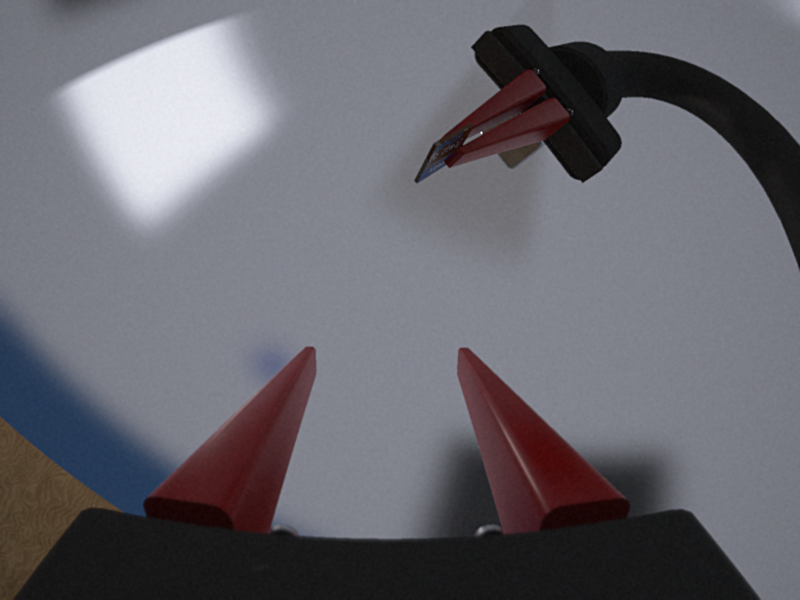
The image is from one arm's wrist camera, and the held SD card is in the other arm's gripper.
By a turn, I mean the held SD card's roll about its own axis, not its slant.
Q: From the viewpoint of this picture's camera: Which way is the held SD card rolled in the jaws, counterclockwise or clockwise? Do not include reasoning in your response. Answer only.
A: Counterclockwise
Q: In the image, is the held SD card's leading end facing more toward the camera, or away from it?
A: Toward
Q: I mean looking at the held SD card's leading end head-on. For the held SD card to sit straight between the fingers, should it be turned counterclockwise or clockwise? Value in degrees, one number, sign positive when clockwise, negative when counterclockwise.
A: 13
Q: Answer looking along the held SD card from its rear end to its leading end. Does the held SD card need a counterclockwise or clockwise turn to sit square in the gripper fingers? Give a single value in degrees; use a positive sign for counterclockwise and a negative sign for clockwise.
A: 13
